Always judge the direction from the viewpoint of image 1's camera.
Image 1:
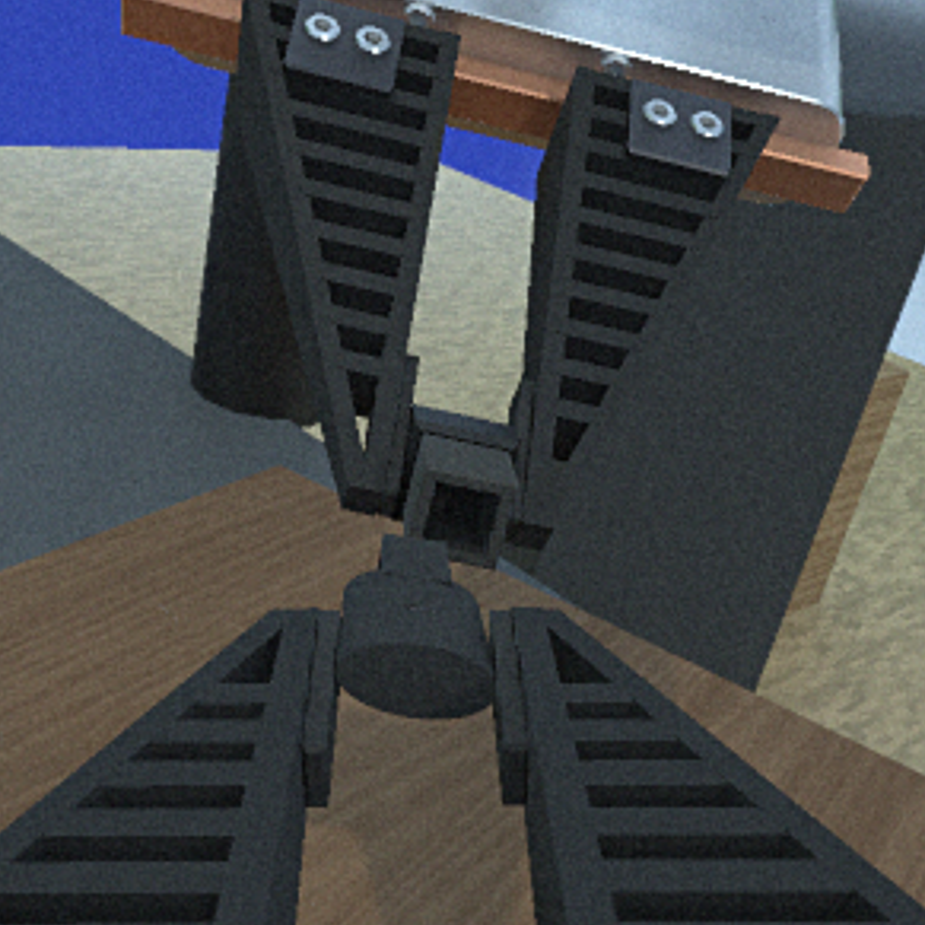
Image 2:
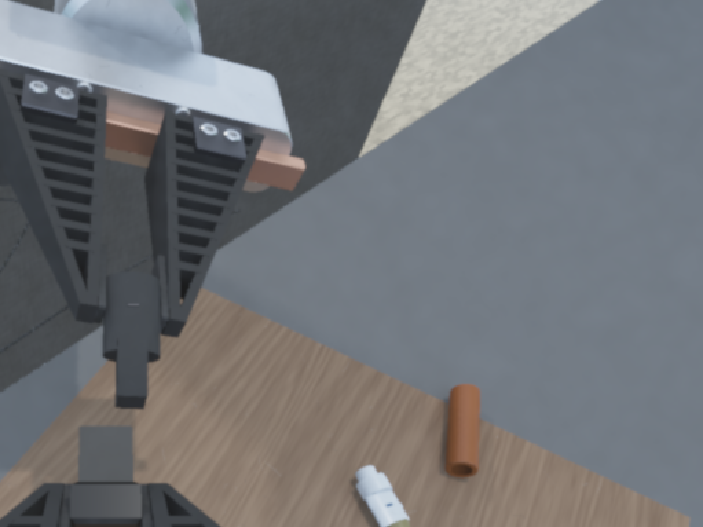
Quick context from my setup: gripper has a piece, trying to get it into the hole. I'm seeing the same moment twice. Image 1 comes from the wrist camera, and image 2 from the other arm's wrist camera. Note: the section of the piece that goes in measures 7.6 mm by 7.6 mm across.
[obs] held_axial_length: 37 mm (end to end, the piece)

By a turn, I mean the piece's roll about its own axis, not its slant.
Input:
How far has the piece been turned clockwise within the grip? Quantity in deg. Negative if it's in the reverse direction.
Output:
10

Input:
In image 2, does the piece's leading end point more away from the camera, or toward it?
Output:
Toward
